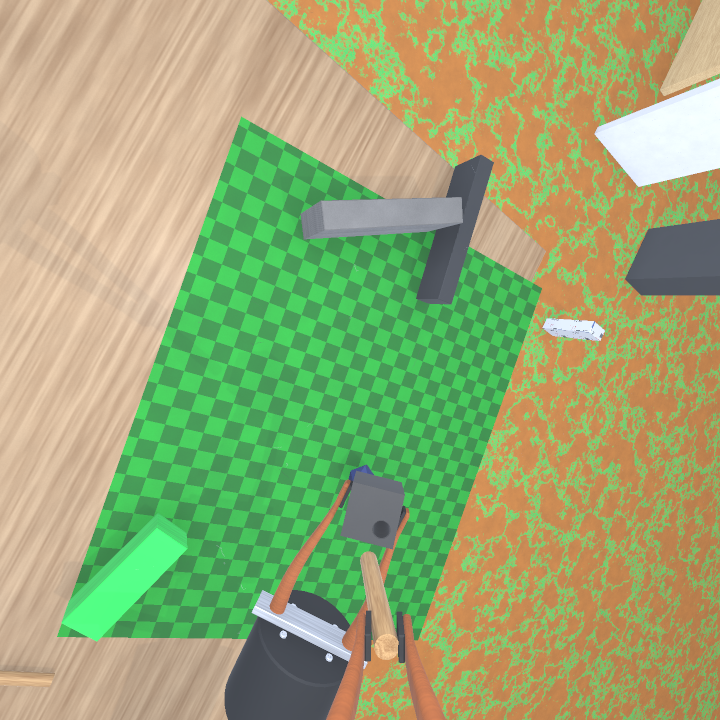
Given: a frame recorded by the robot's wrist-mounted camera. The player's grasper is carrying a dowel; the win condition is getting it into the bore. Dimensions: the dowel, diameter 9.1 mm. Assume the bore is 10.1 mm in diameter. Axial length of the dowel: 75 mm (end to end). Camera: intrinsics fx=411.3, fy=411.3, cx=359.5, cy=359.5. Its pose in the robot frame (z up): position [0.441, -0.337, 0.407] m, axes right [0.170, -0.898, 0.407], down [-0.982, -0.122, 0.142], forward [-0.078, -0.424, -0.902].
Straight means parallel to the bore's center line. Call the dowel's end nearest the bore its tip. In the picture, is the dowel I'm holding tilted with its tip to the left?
Yes

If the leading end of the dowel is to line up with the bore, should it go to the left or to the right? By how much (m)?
right, 0.0069 m

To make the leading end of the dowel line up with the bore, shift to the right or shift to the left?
right

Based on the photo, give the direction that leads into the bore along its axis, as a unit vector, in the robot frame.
[-0.15, -0.47, -0.87]

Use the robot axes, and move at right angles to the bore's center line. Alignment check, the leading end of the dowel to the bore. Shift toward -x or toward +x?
+x

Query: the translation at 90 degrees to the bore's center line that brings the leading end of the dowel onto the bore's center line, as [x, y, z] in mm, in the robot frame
[8.9, -5.6, 1.5]

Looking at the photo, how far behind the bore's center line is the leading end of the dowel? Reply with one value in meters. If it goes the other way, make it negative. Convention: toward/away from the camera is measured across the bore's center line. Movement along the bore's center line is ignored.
+0.0080
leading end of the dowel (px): (368, 559)
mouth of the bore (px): (381, 529)
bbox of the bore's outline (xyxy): [373, 521, 389, 538]
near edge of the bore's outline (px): (381, 521)
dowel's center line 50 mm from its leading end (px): (379, 609)
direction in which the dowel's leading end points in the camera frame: [-0.07, 0.06, 1.00]
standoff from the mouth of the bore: 0.0254 m
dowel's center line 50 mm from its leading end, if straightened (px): (365, 607)
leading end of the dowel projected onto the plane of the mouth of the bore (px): (369, 542)
